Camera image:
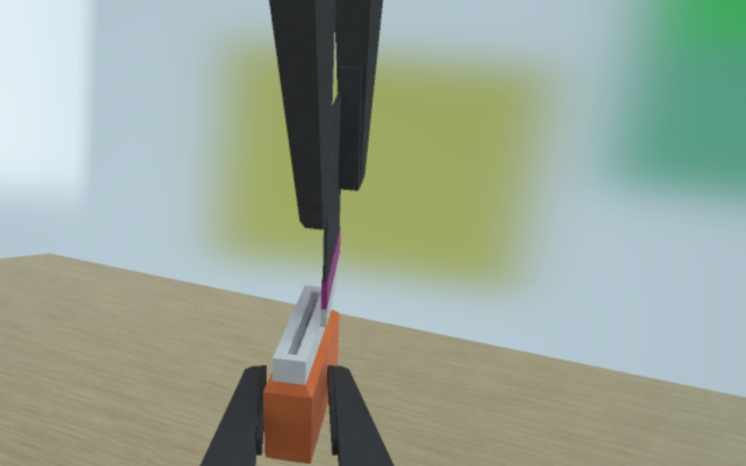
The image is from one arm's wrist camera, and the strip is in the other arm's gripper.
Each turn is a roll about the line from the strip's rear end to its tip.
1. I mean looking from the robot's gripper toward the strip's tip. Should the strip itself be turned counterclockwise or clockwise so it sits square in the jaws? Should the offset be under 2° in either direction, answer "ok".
clockwise

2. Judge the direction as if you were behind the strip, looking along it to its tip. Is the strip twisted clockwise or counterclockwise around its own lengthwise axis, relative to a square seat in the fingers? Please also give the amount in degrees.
11° counterclockwise

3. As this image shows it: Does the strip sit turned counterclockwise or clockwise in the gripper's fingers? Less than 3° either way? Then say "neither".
counterclockwise

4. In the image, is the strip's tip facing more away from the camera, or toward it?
away
